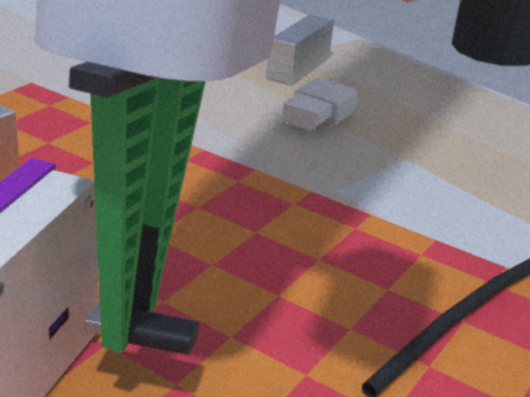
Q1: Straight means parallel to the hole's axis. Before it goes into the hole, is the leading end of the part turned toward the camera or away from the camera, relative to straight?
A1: toward

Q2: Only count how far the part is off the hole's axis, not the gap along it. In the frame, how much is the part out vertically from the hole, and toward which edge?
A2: 4.7 mm, toward the top edge

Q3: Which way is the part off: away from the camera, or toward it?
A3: away

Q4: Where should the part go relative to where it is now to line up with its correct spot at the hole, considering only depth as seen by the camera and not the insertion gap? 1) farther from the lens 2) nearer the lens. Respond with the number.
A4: 2

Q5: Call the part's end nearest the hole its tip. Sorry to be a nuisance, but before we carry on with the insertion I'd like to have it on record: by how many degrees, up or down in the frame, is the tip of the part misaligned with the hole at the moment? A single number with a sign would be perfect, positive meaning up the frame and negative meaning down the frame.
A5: -6°
